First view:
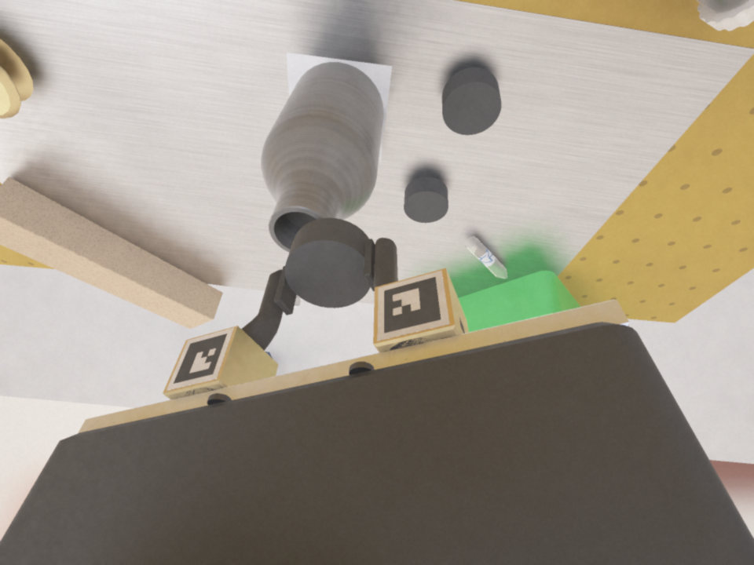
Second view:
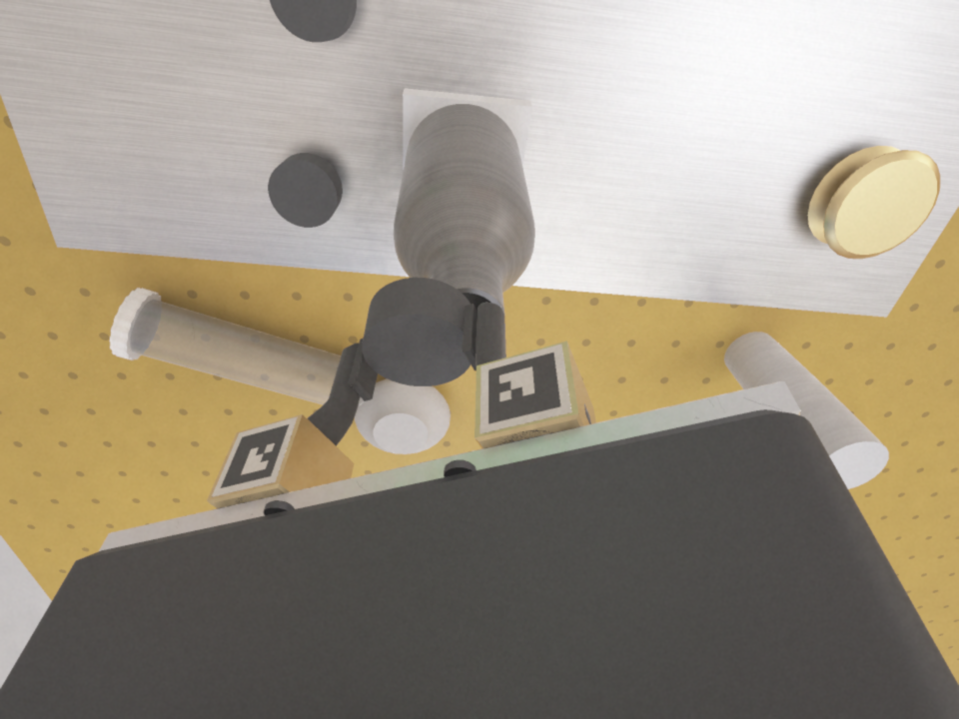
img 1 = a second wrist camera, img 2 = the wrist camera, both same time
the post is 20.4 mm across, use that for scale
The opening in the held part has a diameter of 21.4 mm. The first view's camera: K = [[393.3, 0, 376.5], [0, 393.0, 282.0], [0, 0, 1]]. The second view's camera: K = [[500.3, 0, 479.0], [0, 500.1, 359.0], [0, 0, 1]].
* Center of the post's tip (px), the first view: x=299, y=233
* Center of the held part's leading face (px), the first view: x=333, y=252
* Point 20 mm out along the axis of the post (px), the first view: x=286, y=277
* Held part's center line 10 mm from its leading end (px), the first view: x=329, y=272
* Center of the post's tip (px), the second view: x=466, y=318
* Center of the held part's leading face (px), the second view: x=421, y=316
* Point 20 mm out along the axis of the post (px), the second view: x=467, y=373
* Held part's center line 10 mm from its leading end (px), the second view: x=418, y=346
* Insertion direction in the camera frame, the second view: [-0.03, -0.70, 0.71]
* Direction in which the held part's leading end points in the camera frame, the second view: [-0.01, -0.77, 0.64]
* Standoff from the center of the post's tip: 3.9 mm
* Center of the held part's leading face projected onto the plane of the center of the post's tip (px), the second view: x=422, y=306
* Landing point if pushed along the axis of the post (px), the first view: x=335, y=244

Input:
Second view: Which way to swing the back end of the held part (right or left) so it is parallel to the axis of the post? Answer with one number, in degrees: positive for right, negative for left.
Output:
1

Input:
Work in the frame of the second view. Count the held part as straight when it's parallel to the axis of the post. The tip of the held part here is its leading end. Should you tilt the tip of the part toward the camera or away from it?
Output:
away

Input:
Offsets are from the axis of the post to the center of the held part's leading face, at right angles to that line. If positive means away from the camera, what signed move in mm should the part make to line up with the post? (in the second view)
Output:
+3.4 mm

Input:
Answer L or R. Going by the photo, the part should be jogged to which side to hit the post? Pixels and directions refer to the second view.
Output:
R

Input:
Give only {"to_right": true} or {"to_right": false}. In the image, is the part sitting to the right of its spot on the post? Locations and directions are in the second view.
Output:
{"to_right": false}

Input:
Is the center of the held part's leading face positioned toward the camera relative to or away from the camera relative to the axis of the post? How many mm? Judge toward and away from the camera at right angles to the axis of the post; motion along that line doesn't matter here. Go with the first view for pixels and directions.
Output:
Away, 0.8 mm

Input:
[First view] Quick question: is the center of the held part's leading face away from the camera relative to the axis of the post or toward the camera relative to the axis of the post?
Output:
Away
